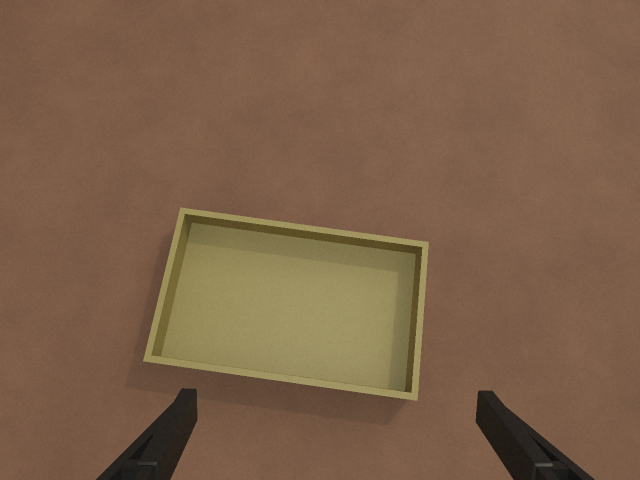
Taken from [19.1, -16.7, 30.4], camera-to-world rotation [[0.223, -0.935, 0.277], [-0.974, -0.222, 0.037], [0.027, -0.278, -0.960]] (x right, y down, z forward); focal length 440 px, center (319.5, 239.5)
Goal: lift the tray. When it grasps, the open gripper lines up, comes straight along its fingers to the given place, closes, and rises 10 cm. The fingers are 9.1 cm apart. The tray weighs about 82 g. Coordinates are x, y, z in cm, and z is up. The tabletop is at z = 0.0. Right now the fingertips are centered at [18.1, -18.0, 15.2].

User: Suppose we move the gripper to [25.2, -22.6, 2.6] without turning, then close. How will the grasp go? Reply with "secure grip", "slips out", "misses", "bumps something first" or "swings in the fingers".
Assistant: misses
